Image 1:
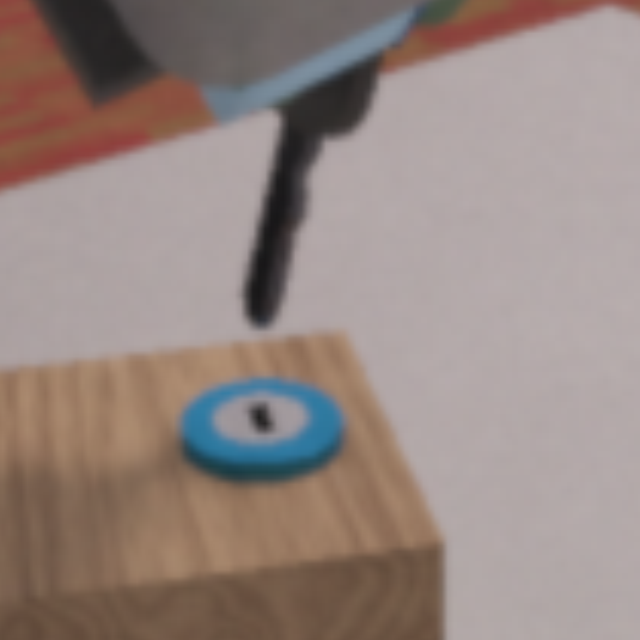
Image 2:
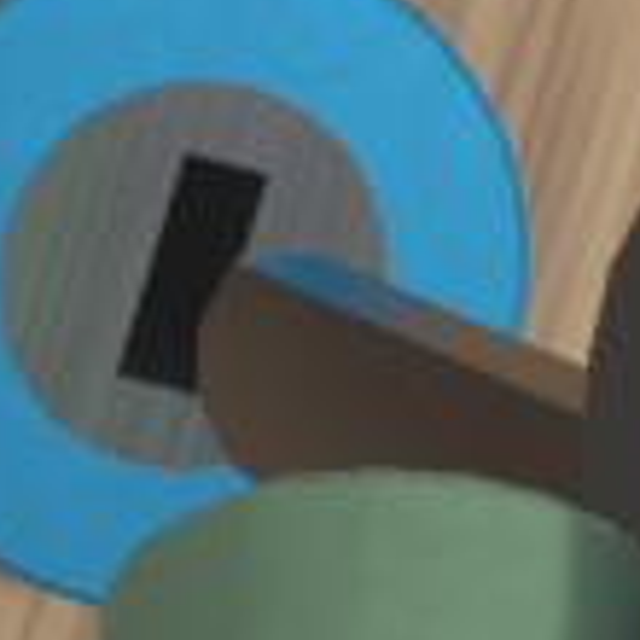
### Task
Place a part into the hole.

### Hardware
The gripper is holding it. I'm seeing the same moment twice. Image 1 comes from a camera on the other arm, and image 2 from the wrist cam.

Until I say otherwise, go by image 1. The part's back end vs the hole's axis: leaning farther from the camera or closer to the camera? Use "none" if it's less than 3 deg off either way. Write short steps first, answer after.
If it were straight, the part would be seen about 62° from end-on
It's seen about 69° from end-on
Its back end leans 69 - 62 = 7° farther from the camera, so its tip points closer to the camera
=> Farther
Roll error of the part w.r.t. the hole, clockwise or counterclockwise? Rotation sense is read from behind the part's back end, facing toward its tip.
Counterclockwise
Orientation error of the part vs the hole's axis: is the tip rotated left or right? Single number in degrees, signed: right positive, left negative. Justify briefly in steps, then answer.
Tip at [257, 324]
30 mm back along its center line: [305, 121]
If it were straight, that would be at [251, 125]
The difference has a component of 54.3 px right
At about 7.47 px/mm, that's 54.3 / 7.47 = 7.3 mm
Its back end leans asin(7.3 / 30) = 14° that way, so its tip points left
=> -14
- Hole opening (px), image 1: [260, 418]
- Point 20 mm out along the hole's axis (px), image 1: [256, 295]
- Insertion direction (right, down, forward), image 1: [0.02, 0.86, 0.51]
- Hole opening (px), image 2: [192, 274]
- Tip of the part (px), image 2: [238, 361]
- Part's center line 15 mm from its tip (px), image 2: [427, 454]
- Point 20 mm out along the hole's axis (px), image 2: [253, 388]
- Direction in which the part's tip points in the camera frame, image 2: [-0.50, 0.01, 0.87]
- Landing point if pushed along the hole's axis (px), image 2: [193, 275]
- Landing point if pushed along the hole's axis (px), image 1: [261, 418]
